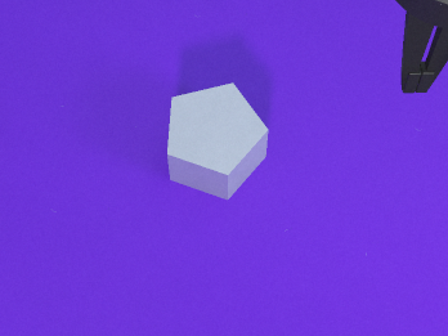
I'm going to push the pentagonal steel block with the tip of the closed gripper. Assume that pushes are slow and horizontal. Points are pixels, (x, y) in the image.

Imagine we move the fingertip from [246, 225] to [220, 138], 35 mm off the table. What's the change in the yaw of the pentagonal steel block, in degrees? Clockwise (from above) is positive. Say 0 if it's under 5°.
0
